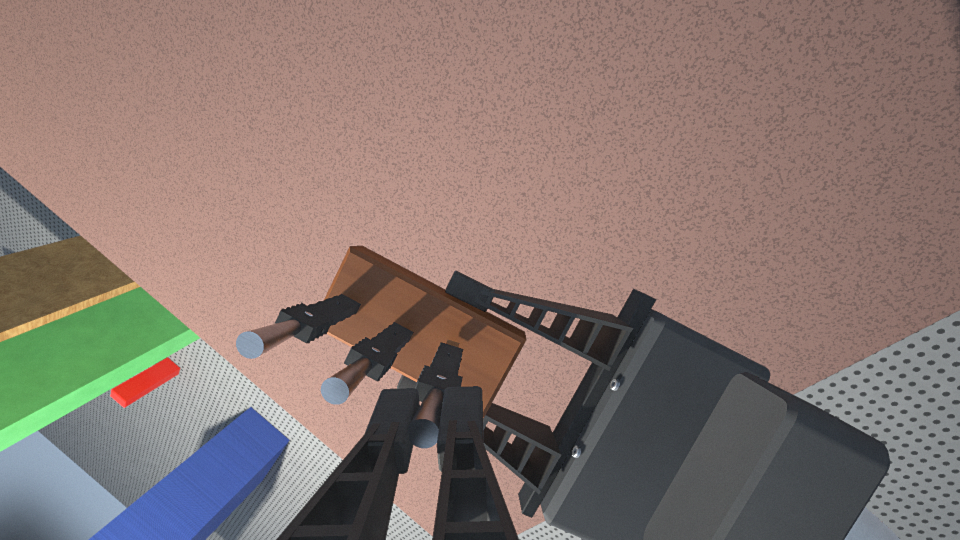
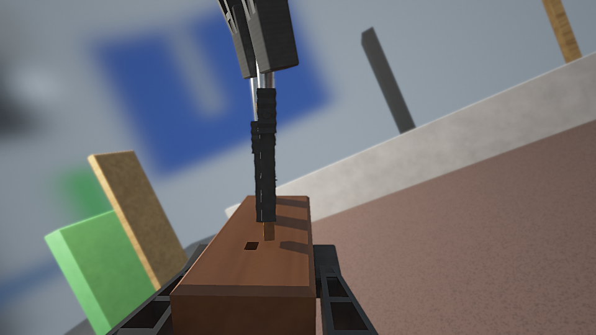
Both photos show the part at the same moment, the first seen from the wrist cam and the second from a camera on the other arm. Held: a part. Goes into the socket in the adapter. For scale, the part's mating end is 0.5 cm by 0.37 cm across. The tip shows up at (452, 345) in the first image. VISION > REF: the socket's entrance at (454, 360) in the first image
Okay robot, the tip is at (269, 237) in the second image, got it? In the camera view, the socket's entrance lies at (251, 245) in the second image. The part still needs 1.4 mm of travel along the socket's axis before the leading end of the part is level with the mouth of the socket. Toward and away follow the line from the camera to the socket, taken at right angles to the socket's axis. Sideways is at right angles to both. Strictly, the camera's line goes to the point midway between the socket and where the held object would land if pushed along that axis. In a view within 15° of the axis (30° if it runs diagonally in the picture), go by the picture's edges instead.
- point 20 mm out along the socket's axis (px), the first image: (446, 377)
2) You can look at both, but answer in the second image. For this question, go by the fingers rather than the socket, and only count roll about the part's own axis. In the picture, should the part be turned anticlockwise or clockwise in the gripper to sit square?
anticlockwise
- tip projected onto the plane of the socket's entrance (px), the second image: (269, 240)
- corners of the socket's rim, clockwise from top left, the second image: (247, 241), (259, 241), (256, 249), (243, 249)
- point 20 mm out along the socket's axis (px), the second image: (249, 189)
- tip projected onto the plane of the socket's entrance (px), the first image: (452, 344)
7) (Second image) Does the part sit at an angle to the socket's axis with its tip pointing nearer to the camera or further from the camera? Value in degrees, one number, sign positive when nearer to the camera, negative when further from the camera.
-3
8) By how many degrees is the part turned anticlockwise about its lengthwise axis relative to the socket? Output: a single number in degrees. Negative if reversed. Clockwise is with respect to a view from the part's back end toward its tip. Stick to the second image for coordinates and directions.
10
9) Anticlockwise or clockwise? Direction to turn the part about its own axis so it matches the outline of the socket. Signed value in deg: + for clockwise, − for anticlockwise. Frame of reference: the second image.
10
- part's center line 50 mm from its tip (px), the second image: (265, 89)
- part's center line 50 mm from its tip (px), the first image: (435, 396)
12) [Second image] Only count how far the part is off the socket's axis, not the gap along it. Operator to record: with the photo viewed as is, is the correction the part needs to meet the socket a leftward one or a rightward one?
Leftward
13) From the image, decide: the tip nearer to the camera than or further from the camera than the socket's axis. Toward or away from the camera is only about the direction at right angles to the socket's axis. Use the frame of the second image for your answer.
further
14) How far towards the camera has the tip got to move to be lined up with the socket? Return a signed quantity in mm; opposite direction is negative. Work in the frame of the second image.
2.4
